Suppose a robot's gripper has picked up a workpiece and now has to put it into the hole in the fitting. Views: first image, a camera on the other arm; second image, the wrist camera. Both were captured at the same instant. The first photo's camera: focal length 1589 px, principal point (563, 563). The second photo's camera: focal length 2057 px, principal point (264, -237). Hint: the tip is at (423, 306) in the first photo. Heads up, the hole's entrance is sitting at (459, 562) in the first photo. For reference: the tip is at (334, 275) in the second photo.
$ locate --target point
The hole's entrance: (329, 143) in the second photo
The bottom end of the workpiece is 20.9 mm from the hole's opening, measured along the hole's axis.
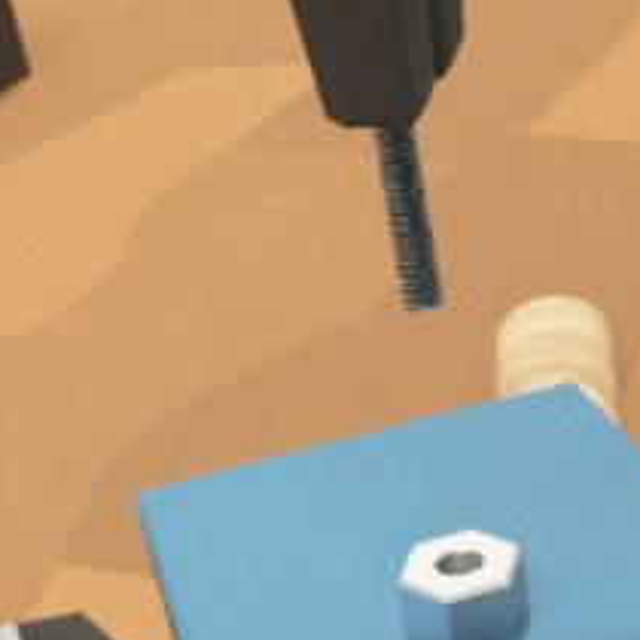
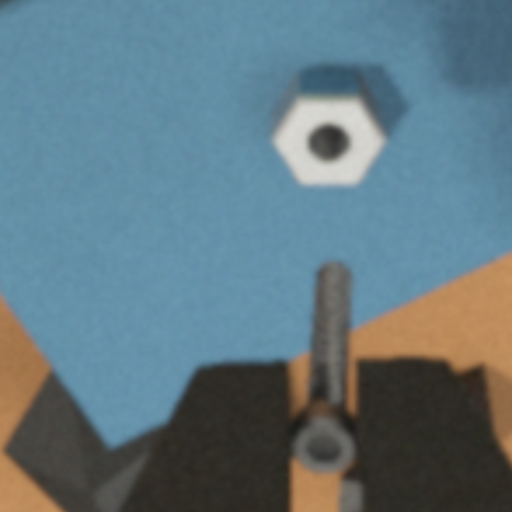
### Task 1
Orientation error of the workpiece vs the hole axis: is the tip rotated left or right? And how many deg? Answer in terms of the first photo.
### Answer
1° right

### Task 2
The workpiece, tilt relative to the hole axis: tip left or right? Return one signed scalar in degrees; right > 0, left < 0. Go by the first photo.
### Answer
1

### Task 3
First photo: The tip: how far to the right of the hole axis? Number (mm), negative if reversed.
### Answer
0.3

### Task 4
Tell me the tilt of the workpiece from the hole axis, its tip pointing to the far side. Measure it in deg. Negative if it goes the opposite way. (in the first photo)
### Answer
-4

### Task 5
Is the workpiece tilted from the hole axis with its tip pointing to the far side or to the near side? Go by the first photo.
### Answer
near side
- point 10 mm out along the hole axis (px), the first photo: (441, 445)
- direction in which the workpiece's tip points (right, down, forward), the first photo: [0.12, 0.87, 0.48]
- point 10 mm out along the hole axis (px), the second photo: (332, 204)
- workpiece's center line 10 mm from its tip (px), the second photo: (329, 357)
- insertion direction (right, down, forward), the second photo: [0.01, -0.32, 0.95]
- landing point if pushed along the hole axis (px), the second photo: (327, 140)
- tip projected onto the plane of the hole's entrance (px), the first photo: (463, 561)

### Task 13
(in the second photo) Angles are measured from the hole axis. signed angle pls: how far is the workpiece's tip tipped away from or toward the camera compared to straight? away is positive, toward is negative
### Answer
-2°
